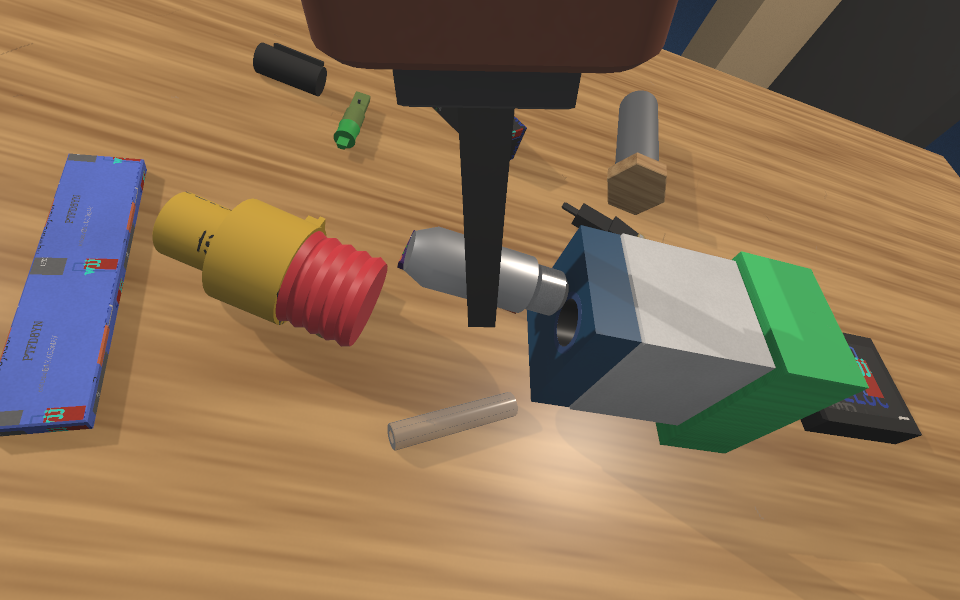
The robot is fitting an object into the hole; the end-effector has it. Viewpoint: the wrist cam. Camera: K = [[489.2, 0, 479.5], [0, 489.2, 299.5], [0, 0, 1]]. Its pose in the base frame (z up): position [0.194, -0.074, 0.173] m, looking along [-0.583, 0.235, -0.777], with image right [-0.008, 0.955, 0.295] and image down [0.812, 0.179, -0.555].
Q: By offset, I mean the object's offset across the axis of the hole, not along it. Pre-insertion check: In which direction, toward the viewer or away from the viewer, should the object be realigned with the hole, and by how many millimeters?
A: Toward the viewer, 7.4 mm
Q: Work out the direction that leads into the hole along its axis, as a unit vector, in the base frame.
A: [0.01, 1.00, 0.00]
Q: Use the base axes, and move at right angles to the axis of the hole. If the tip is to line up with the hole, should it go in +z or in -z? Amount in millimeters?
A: +z, 0.4 mm
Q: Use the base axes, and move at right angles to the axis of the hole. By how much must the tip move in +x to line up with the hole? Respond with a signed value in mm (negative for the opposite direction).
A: 11.6
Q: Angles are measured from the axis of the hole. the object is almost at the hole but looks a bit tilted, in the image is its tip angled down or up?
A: its tip is angled down.
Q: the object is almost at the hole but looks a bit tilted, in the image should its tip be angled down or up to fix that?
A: its tip should be angled up.
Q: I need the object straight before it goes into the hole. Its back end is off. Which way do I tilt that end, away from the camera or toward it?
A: Away from the camera.
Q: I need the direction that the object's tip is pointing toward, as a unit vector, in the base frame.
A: [0.02, 0.99, -0.10]
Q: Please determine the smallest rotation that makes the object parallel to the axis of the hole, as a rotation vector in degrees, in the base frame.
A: [6, 0, 1]
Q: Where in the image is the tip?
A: [560, 294]
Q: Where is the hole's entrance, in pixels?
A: [567, 322]
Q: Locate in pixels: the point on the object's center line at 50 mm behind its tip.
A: [424, 254]
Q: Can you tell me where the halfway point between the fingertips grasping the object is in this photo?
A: [482, 287]
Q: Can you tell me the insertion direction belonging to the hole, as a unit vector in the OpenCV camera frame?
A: [0.96, 0.19, 0.23]
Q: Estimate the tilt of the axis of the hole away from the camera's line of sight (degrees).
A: 66 degrees
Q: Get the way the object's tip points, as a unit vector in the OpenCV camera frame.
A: [0.92, 0.25, 0.30]
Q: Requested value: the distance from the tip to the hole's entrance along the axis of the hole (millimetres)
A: 1.4 mm
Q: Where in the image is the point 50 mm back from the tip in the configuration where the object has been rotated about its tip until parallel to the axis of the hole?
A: [420, 265]
